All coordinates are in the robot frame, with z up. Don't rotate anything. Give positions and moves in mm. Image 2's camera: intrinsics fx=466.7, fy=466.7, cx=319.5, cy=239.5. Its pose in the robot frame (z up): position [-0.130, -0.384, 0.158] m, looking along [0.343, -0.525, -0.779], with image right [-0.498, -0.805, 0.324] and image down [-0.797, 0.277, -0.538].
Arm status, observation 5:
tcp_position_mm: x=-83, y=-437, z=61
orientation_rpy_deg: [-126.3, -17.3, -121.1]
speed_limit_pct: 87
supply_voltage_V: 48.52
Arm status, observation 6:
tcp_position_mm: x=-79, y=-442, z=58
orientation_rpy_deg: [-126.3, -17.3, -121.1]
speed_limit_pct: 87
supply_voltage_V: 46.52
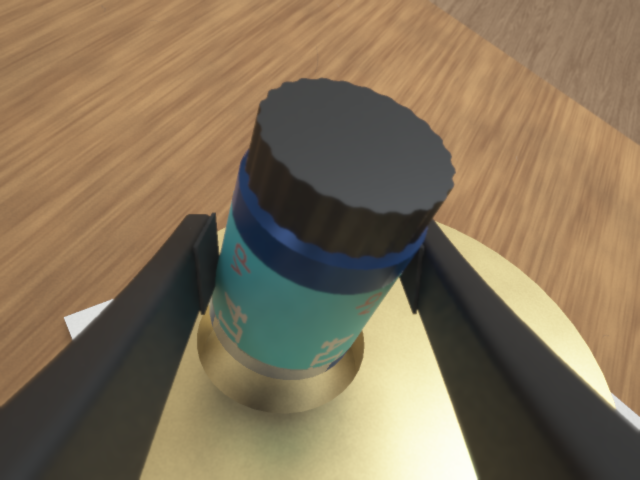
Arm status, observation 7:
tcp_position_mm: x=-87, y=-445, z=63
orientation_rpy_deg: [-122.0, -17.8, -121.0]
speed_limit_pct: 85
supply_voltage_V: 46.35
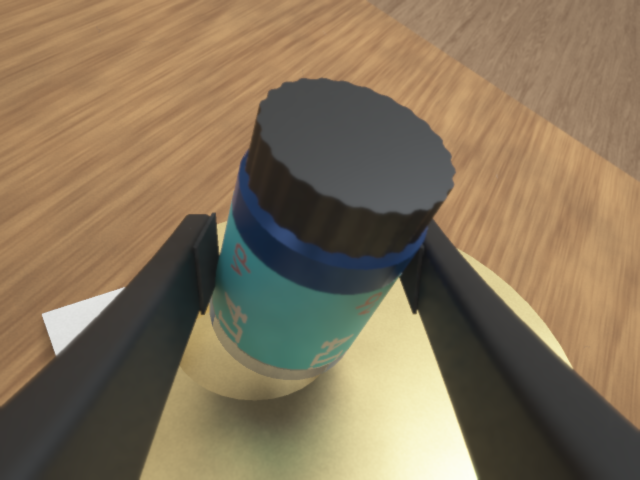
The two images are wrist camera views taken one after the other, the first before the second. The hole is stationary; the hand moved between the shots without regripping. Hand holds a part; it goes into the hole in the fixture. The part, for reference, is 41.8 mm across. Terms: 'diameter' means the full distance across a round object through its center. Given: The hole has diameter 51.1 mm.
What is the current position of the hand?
x=-87, y=-445, z=63
